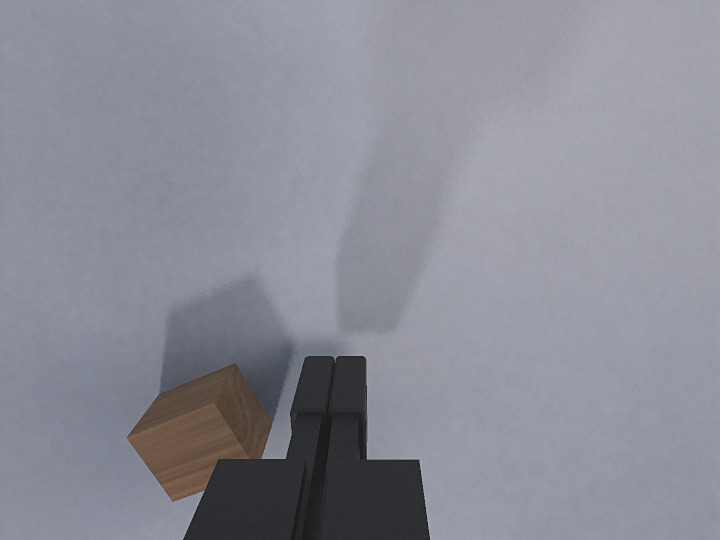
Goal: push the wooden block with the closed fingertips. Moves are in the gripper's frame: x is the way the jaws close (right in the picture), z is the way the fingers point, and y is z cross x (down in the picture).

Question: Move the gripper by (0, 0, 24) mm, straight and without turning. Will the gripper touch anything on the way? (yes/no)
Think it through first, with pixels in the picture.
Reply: Path of the gripper's tip: (336, 393) to (342, 349)
Height above the table: 15 mm to -9 mm
After 16 mm, a finger hits the table at (341, 331).
Answer: yes
